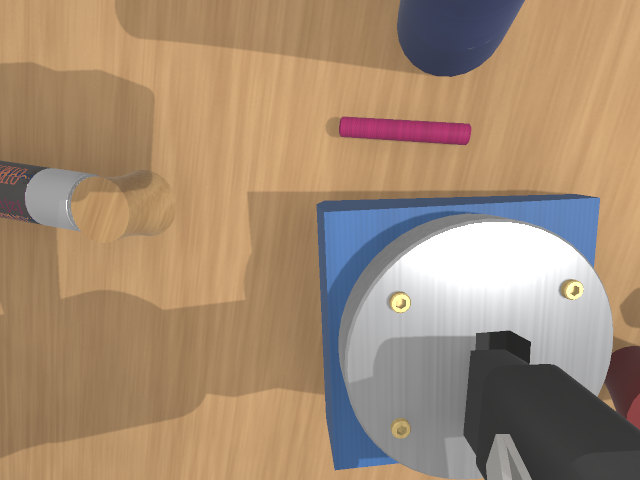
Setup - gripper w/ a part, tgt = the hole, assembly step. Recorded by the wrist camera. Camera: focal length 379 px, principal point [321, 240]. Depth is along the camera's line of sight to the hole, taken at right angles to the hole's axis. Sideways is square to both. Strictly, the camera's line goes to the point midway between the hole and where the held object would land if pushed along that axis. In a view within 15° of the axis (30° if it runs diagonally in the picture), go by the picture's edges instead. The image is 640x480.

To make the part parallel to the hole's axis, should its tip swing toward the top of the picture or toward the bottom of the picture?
Down

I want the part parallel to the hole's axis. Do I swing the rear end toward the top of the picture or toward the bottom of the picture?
Up

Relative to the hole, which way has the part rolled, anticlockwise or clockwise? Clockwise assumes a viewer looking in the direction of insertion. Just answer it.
Clockwise

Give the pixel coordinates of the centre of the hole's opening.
[502, 374]

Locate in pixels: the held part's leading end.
[494, 391]

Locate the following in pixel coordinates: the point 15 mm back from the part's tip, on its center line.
[531, 435]

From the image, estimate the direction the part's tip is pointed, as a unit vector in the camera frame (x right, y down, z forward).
[-0.07, -0.20, 0.98]

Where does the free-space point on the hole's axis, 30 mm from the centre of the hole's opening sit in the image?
[601, 467]

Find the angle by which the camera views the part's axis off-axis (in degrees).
42.3

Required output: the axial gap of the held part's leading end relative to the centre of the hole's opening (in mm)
1.8

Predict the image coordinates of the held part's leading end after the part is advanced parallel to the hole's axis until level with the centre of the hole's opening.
[490, 387]

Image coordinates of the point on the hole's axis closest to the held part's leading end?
[506, 378]

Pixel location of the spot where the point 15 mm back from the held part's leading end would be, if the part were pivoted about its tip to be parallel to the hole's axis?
[533, 433]
